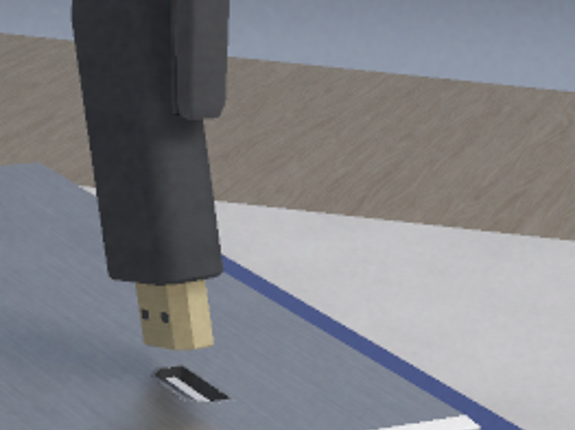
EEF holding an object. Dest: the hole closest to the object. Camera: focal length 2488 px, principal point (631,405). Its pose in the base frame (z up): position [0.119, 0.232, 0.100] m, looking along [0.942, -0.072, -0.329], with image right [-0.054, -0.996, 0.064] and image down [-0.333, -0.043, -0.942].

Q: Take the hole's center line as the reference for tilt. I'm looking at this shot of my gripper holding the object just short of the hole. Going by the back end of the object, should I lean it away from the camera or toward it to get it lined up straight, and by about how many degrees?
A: Toward the camera, 10°
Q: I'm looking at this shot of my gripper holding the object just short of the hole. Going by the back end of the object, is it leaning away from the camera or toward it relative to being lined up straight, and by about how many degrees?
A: Away from the camera, 10°
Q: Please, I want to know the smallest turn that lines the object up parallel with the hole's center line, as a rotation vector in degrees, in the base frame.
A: [9, -9, 0]
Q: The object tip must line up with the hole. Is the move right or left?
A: Right
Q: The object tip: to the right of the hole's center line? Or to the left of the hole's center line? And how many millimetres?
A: Left, 1.7 mm
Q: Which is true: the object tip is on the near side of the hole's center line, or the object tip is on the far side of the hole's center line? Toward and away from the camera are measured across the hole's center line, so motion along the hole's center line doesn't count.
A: Far side
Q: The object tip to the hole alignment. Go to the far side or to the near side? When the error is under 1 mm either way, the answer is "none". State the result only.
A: Near side
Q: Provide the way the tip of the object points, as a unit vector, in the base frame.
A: [-0.16, -0.16, -0.97]
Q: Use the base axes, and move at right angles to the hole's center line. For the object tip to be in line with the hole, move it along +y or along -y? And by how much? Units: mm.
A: -y, 2.1 mm
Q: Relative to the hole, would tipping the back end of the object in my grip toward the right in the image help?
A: Yes
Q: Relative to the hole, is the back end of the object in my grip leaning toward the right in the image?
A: No
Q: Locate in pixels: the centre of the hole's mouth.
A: (188,384)
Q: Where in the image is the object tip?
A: (175,345)
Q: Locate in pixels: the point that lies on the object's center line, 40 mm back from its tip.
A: (132,37)
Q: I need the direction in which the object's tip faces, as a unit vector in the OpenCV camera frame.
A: [0.10, 0.98, 0.18]
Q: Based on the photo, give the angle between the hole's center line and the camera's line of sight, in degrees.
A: 71°
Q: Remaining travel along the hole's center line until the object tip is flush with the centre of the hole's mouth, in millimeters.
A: 4.2 mm
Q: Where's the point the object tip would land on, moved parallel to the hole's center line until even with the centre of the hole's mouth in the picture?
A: (175,375)
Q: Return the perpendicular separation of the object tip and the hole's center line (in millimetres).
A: 4.0 mm
